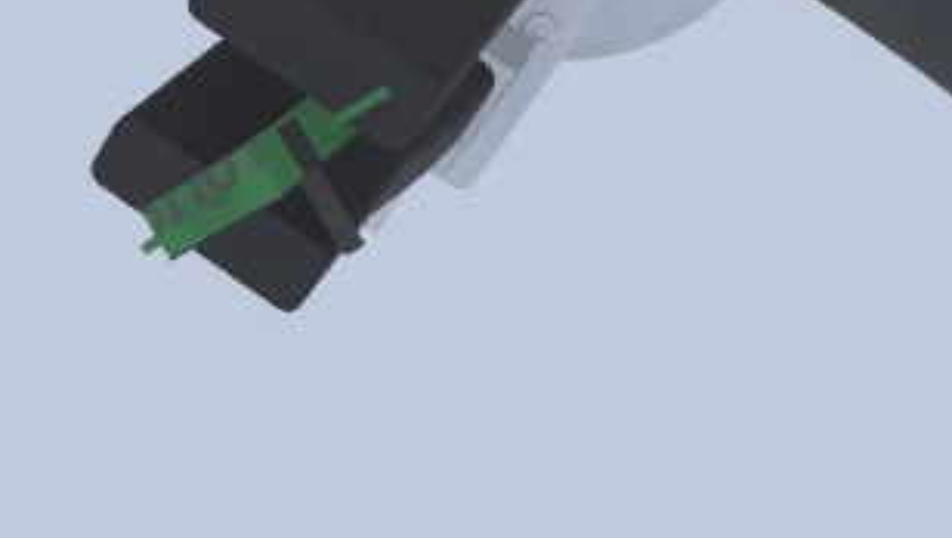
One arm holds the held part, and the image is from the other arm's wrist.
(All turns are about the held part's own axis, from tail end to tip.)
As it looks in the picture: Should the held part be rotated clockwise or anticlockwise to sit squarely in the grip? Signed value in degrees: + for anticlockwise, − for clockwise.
25

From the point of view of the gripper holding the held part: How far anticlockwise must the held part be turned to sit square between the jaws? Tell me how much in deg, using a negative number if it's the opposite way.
-25

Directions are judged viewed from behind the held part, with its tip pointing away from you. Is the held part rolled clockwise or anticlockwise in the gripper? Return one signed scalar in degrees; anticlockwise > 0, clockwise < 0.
25
